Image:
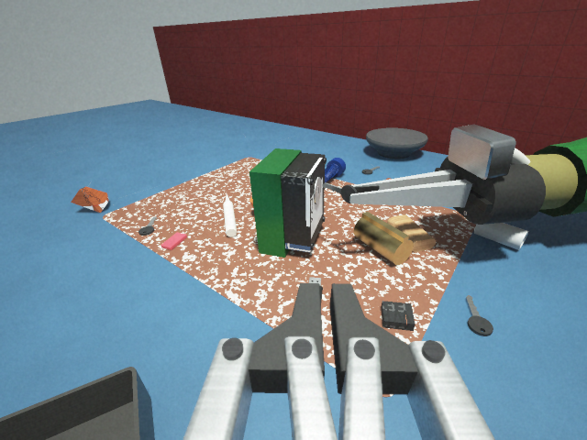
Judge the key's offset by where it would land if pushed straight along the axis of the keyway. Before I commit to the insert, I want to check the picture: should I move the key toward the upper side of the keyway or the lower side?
Move it toward the lower side in the picture.
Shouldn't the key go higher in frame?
No
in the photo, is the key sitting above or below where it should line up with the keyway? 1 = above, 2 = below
1
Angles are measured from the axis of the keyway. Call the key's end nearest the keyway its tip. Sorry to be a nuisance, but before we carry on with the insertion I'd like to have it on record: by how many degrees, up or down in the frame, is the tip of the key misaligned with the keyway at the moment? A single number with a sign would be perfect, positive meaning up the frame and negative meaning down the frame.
+10.6°
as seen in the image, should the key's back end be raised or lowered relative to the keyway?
it should be raised.
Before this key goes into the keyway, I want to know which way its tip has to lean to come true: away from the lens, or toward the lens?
Toward the lens
